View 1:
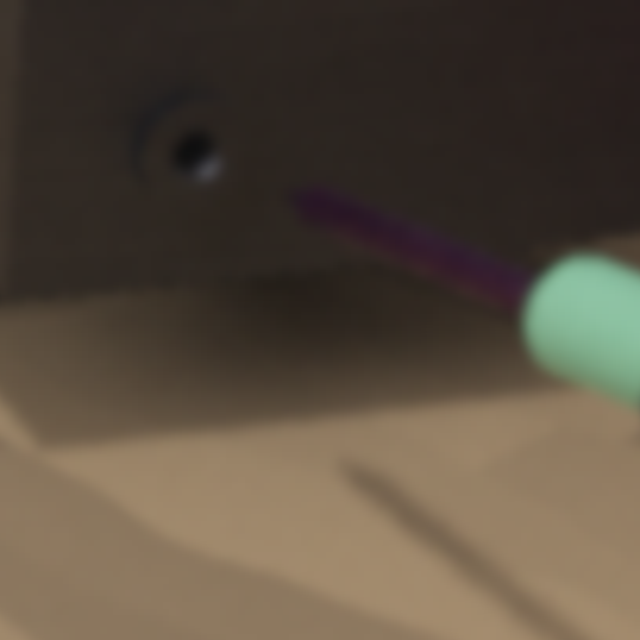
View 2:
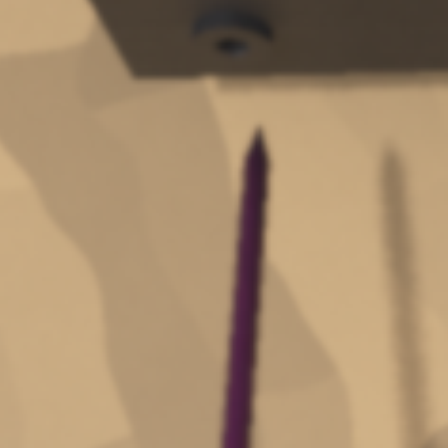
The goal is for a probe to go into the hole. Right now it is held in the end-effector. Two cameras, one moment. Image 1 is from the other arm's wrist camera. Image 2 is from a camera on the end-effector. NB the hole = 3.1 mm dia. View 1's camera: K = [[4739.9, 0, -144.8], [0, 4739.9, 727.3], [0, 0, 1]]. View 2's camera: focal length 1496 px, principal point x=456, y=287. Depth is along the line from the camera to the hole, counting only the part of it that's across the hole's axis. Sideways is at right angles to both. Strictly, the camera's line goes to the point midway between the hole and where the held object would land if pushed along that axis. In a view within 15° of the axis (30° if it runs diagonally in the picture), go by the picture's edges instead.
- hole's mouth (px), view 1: x=195, y=154
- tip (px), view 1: x=289, y=195
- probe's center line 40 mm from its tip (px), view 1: x=577, y=317
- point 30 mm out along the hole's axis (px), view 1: x=383, y=328
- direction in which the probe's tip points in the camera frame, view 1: [-0.34, -0.28, 0.90]
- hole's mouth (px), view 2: x=231, y=47
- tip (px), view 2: x=259, y=126
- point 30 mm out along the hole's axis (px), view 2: x=217, y=343
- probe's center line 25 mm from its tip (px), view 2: x=242, y=360
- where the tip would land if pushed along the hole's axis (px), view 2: x=262, y=45
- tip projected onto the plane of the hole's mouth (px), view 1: x=238, y=148
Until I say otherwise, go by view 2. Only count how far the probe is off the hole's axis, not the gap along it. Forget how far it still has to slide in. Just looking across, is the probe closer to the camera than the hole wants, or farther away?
closer
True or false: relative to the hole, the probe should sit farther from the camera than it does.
True
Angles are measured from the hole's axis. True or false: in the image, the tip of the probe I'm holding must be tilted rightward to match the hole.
False
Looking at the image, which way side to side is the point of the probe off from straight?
Right
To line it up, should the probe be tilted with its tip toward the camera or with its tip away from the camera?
Tilt it 11° with its tip toward the camera.
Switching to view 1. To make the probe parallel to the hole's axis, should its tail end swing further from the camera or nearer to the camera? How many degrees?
further, 7°
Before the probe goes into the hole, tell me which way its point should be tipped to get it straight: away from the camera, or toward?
Toward
